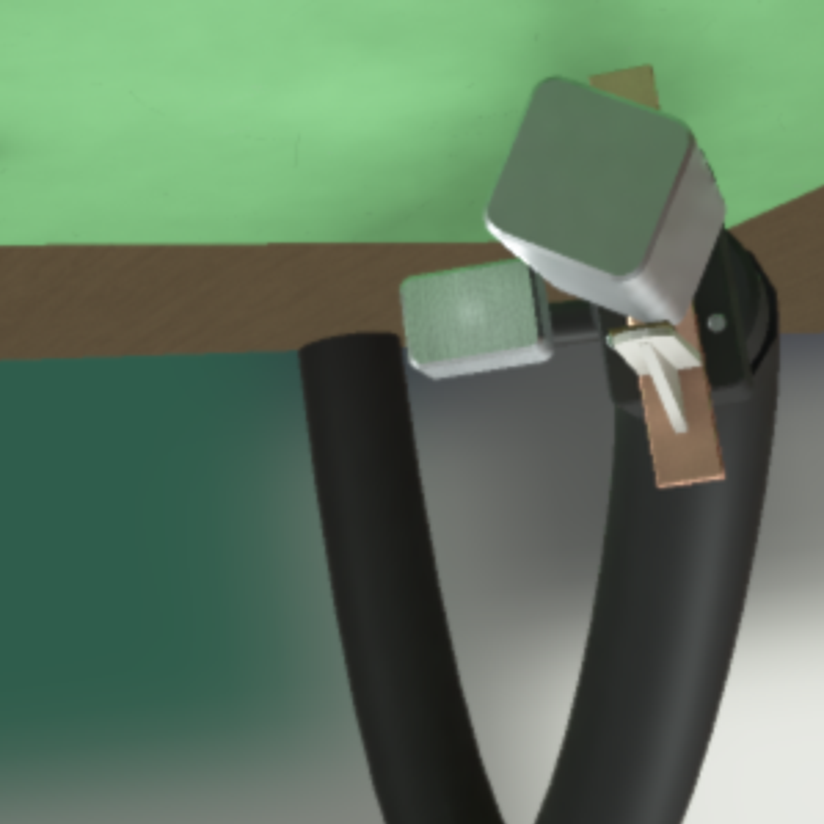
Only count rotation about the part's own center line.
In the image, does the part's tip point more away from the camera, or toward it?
toward

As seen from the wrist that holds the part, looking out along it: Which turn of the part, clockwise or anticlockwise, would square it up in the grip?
clockwise
